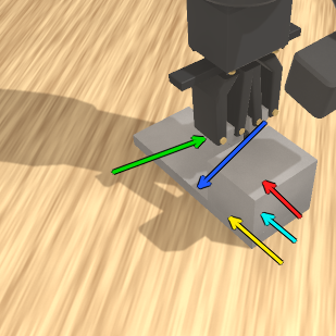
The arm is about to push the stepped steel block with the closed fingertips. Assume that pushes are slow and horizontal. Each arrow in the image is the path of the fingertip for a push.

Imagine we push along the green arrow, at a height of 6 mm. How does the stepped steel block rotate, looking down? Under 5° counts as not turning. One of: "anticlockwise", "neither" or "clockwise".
clockwise

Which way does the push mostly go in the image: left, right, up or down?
right

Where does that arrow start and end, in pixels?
From (113, 172) to (203, 139)
